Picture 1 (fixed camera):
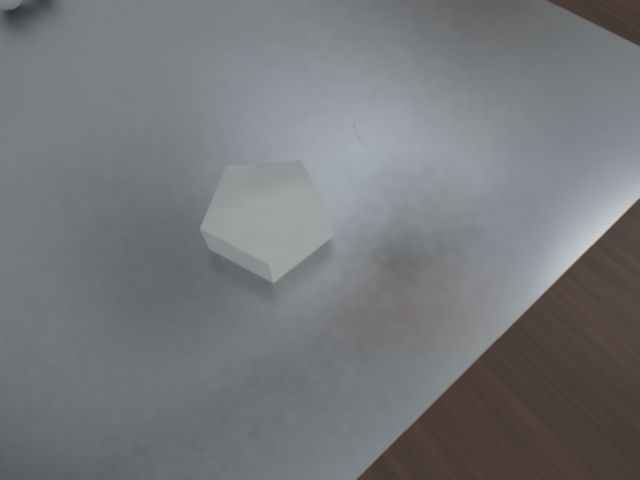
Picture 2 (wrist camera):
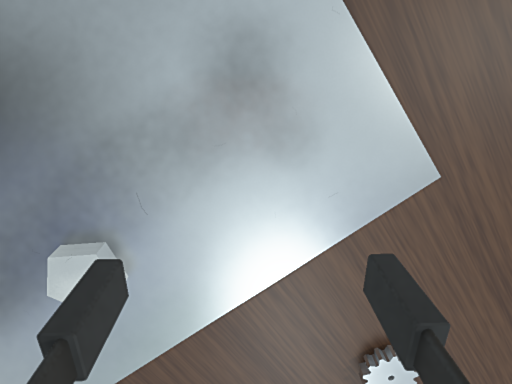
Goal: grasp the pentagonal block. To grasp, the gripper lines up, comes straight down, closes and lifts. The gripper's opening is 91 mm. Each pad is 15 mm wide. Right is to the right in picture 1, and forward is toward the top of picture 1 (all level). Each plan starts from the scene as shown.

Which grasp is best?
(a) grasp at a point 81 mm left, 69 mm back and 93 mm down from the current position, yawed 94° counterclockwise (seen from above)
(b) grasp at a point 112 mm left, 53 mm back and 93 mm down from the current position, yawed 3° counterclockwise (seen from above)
(b)

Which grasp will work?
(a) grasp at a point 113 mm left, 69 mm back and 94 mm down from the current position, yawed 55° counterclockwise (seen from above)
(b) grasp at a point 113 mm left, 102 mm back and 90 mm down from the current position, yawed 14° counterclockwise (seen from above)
(a)

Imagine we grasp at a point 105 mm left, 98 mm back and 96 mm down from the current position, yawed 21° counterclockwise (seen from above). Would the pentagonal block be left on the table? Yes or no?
Yes

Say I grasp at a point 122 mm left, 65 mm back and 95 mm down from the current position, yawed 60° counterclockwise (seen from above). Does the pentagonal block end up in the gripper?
Yes

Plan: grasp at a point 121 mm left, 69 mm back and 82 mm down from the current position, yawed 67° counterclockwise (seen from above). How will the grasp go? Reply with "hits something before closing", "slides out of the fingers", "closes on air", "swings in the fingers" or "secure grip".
closes on air

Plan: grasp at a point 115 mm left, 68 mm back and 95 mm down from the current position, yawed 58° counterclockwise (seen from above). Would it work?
Yes

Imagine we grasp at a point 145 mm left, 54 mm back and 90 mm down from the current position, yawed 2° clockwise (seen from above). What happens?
A finger hits the pentagonal block on the way in.

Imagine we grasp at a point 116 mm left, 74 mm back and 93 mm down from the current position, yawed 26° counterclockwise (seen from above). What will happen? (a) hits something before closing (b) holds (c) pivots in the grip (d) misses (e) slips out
b

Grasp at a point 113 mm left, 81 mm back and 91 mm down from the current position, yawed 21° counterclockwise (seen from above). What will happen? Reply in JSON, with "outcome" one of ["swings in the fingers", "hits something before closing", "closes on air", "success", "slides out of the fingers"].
{"outcome": "success"}
